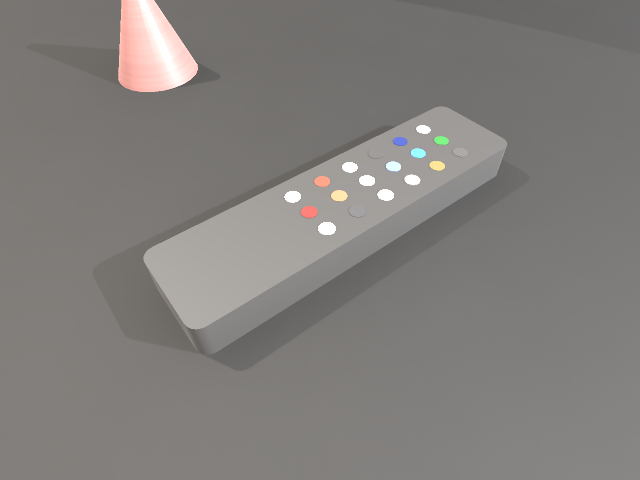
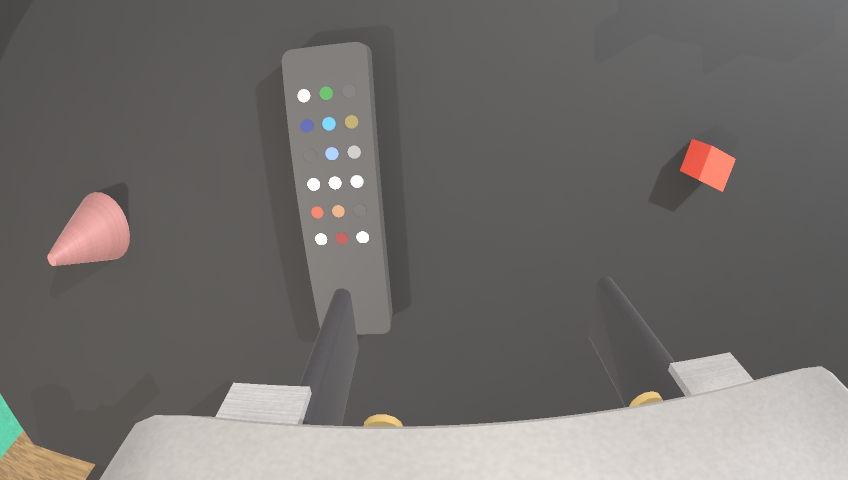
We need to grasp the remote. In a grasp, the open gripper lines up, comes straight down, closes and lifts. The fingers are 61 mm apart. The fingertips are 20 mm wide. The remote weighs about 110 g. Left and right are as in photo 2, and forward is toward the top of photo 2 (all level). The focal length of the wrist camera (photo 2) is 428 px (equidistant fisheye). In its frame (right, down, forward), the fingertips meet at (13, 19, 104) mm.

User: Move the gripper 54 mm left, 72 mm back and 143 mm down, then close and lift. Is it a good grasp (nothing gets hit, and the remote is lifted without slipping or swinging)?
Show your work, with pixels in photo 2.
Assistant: Open fingertips: (312, 291) and (407, 288)
Their height above the table: 5 mm
Way in: clear.
The fingers overlap it by 13 mm from their tips.
Width at the pads: 45 mm
Once gripped, the pads press on it head-on.
Weight: about 110 g
Center of mass: (340, 199), 60 mm horizontally from the middle of where it's gripped
The pads can hold that.
Answer: Yes

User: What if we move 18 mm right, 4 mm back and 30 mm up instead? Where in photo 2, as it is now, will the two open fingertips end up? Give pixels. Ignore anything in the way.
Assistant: (424, 423) and (699, 390)

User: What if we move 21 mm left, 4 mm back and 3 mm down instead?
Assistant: (280, 326) and (509, 320)

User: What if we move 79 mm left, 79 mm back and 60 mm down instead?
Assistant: (232, 381) and (349, 386)

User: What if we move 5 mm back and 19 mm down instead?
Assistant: (366, 301) and (569, 292)

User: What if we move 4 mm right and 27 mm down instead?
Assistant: (381, 273) and (576, 264)

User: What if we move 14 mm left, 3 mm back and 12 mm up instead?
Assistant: (289, 358) and (550, 350)

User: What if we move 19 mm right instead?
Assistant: (429, 323) and (654, 307)

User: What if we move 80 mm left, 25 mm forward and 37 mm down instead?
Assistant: (150, 193) and (307, 178)
